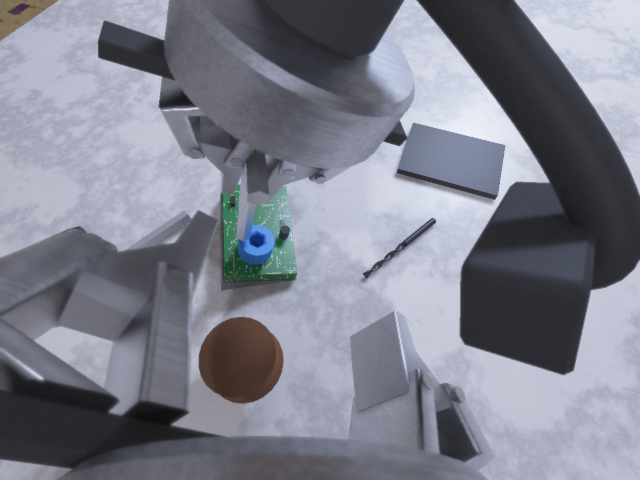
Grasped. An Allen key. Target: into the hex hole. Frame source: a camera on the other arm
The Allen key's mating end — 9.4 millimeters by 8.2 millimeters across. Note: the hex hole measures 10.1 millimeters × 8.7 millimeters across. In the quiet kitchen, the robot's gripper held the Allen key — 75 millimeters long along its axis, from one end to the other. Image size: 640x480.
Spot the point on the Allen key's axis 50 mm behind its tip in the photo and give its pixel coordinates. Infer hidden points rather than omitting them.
x=250, y=181

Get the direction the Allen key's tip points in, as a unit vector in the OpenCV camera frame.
[-0.25, 0.49, 0.83]

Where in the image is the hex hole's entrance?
x=257, y=239

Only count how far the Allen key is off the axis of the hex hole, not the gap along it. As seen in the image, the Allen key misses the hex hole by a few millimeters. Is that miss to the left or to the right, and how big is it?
To the left, 8.6 mm

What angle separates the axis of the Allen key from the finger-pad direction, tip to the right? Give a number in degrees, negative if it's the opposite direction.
12

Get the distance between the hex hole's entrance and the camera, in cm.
21.4 cm

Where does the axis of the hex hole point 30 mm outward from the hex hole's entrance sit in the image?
x=262, y=212

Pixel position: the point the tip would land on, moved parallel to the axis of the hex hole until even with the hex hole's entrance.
x=242, y=238

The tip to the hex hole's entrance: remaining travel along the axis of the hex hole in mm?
4.3 mm

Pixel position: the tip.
x=243, y=234
